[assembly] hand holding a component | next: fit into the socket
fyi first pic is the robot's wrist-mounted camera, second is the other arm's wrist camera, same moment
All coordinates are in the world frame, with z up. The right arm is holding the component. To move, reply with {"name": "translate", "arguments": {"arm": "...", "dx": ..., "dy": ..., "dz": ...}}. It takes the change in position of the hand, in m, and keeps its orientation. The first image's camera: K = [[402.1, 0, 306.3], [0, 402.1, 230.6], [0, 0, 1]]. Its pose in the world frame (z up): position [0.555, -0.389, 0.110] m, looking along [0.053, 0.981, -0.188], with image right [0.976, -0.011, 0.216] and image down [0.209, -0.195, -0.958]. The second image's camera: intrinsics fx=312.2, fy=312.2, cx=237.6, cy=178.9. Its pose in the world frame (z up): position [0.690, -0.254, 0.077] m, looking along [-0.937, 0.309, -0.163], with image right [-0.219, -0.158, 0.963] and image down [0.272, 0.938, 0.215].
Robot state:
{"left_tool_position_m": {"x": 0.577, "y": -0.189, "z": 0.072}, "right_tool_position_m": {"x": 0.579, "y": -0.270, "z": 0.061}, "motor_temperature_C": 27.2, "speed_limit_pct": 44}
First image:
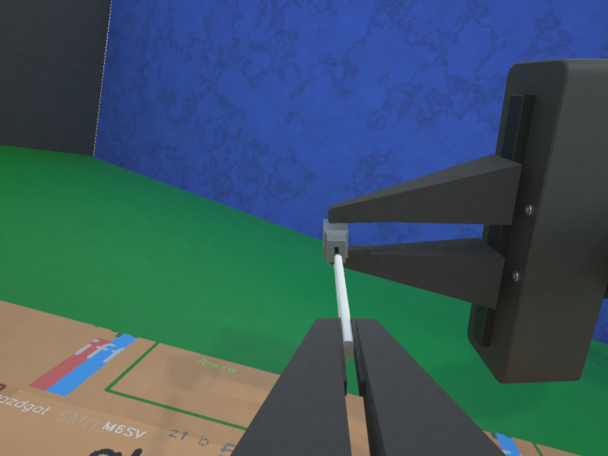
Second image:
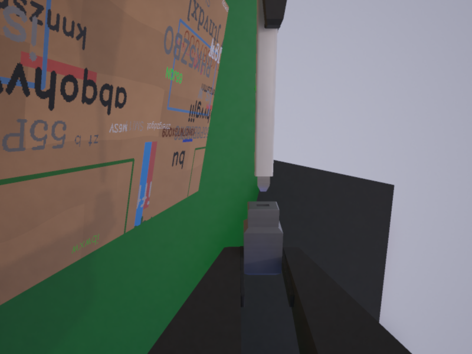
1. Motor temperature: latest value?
27.2 C
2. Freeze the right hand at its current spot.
{"name": "translate", "arguments": {"arm": "right", "dx": 0.000, "dy": 0.000, "dz": 0.000}}
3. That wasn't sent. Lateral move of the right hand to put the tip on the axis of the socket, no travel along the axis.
{"name": "translate", "arguments": {"arm": "right", "dx": 0.000, "dy": 0.000, "dz": 0.000}}
